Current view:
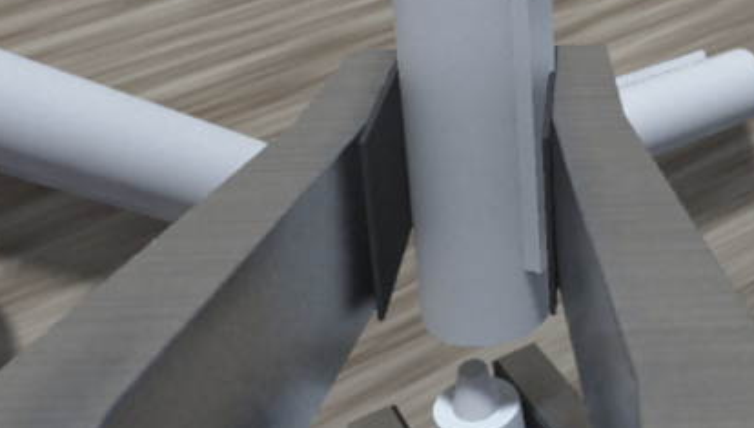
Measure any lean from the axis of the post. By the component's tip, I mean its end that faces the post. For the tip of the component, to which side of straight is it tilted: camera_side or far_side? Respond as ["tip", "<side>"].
["tip", "camera_side"]
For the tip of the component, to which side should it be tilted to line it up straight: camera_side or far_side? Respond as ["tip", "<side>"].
["tip", "far_side"]
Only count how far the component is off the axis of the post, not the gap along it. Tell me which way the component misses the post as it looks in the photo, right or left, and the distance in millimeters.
Right, 3 millimeters
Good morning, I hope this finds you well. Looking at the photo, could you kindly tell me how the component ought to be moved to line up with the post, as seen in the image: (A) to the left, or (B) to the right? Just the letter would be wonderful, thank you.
A
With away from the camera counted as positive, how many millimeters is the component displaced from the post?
4 mm
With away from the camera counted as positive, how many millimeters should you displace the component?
-4 mm
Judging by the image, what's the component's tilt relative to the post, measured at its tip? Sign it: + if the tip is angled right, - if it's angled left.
-2°
